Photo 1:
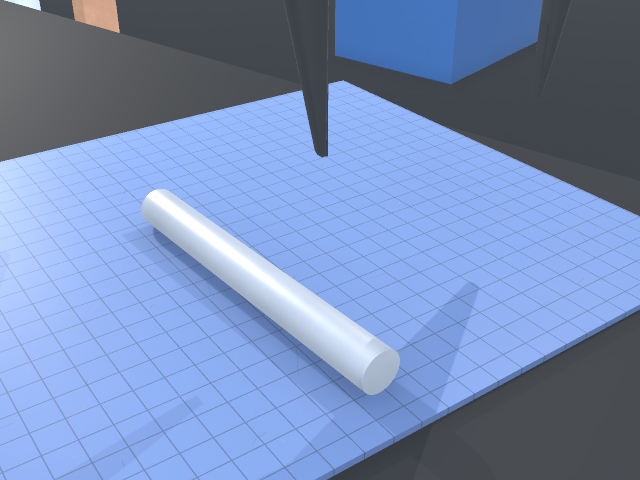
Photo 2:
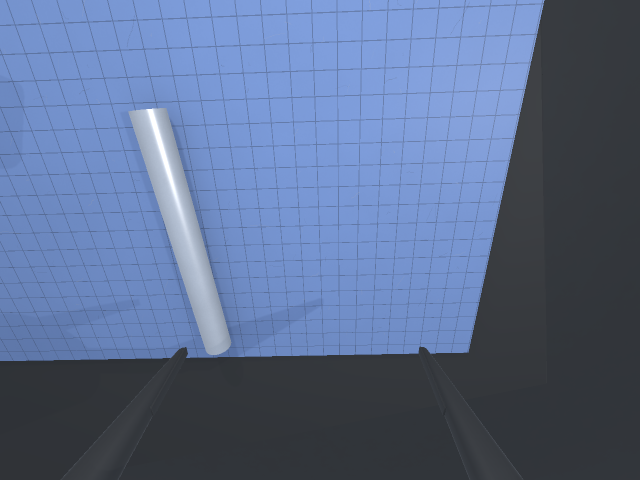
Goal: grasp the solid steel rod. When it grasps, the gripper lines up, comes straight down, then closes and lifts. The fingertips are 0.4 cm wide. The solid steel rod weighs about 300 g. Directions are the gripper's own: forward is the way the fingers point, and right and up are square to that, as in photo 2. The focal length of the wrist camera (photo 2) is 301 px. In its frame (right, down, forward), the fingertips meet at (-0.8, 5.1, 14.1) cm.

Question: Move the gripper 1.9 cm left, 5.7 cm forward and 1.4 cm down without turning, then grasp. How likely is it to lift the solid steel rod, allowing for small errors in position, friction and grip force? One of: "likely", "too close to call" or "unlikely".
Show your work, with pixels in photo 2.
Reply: Open fingertips: (198, 303) and (362, 302)
Their height above the table: 1.2 cm
Way in: a finger hits the solid steel rod at (194, 305).
Answer: unlikely

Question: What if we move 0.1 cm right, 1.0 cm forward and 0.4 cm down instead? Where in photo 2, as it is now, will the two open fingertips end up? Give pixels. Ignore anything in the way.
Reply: (198, 342) and (412, 341)

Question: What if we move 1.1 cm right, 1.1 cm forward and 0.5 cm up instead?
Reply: (217, 326) and (436, 325)

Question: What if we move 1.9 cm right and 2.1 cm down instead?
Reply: (233, 382) and (452, 382)
